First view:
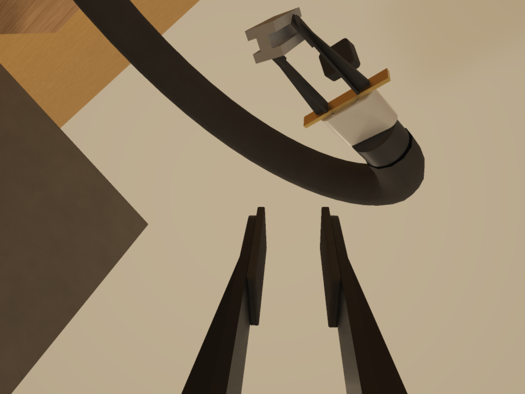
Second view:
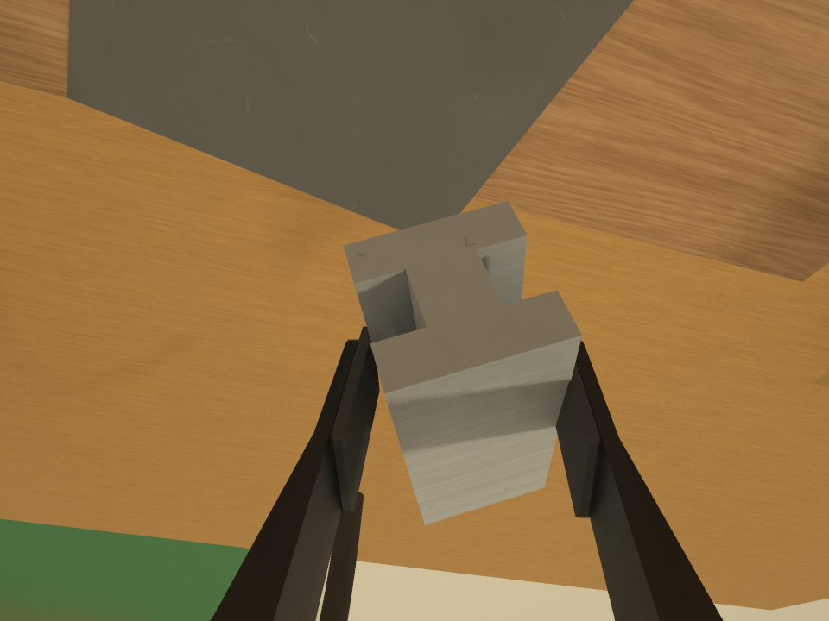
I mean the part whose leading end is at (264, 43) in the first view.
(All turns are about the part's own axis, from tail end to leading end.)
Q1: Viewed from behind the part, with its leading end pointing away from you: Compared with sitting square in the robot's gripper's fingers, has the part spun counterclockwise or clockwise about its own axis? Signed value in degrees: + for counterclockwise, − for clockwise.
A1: +18

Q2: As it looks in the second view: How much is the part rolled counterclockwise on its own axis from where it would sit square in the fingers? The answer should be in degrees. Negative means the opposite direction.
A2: +18
